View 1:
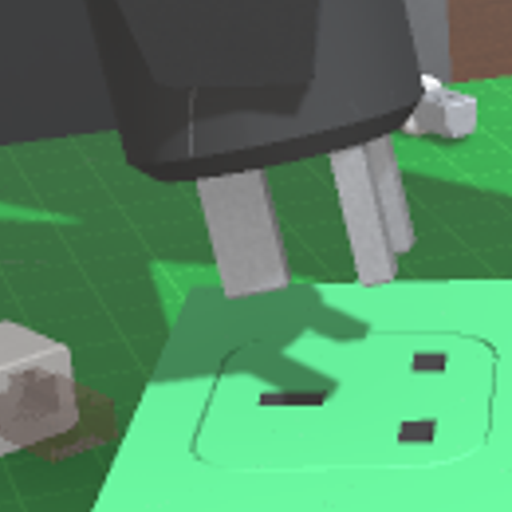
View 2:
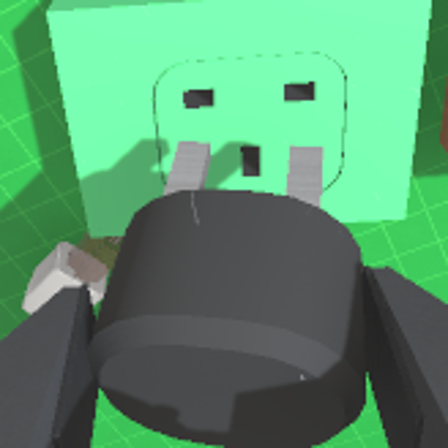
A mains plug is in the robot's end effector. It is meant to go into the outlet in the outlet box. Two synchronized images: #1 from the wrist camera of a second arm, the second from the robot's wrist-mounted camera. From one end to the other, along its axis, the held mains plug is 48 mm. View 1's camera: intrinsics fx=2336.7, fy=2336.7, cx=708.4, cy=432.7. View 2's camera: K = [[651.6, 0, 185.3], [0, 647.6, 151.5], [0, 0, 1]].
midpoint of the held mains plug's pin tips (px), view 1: (317,280)
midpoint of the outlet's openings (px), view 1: (350,397)
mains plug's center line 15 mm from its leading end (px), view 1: (289,165)
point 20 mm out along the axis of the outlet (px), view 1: (338,253)
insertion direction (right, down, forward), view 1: [0.01, 0.90, 0.43]
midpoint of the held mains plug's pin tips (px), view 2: (251,184)
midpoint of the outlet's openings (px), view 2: (250,133)
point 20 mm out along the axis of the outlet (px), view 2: (258,182)
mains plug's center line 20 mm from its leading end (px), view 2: (240,259)
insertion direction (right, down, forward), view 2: [0.00, -0.52, 0.86]
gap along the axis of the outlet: 16.0 mm
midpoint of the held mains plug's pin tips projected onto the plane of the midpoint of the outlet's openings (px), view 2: (245,145)
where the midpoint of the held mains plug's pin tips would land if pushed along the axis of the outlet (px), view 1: (327,394)

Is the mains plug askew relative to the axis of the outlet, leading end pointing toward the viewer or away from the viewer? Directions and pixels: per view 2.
toward

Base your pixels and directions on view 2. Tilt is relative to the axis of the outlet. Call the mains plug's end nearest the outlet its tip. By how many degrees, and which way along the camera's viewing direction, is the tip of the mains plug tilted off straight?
9.4° toward the camera

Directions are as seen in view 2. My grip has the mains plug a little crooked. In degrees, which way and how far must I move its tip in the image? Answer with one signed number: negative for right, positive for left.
12.2°

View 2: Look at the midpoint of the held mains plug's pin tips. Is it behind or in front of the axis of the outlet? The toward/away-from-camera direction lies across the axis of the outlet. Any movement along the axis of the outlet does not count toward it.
behind

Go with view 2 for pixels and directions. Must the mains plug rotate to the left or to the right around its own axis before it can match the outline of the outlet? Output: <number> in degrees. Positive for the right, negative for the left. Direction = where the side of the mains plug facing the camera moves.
0.5
